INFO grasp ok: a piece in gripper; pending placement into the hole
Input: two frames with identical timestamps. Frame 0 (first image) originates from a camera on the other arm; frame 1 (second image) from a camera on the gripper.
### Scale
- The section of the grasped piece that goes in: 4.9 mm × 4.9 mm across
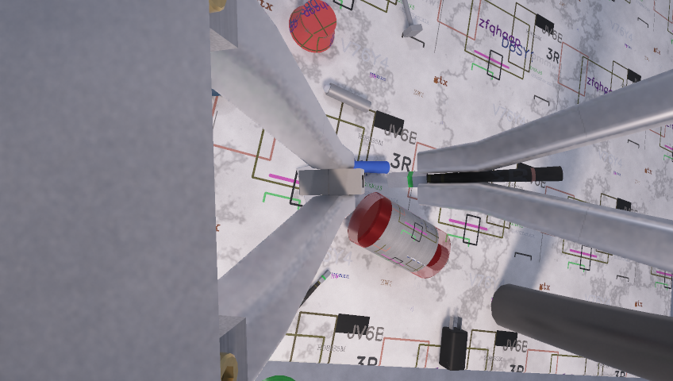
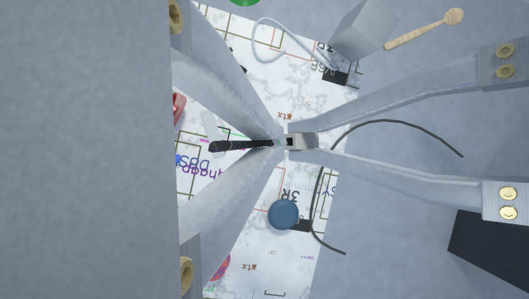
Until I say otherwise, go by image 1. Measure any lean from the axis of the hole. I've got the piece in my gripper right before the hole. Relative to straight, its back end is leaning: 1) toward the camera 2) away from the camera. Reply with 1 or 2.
1
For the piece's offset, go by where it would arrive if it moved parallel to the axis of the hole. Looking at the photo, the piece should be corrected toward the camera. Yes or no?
No
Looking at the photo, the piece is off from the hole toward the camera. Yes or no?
Yes
